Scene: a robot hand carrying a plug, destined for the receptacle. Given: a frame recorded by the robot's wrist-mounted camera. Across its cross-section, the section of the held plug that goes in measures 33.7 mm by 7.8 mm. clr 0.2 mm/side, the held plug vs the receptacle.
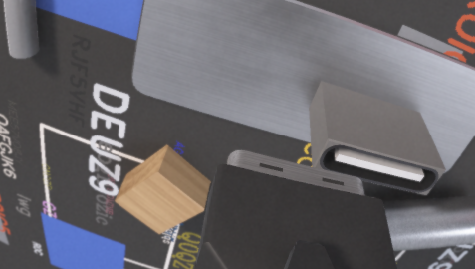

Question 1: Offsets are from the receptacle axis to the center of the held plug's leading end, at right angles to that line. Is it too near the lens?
Yes
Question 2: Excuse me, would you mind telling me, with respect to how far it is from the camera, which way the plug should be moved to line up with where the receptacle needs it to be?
Farther from the camera
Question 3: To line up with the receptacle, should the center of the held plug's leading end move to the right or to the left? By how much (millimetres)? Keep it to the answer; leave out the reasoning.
right, 21.6 mm
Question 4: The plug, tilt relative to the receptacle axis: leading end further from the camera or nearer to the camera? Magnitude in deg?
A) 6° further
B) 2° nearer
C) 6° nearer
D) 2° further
B
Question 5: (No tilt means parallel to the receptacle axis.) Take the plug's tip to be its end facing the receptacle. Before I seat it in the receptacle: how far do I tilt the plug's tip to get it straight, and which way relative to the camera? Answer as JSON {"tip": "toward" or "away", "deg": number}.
{"tip": "away", "deg": 2}
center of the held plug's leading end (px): (296, 175)
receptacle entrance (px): (382, 171)
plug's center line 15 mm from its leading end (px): (297, 225)
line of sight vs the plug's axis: 46°
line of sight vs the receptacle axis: 45°
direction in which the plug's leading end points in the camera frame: [0.01, -0.54, 0.84]
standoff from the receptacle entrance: 8.0 mm
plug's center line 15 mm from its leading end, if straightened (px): (297, 223)
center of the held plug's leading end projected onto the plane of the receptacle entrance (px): (296, 153)
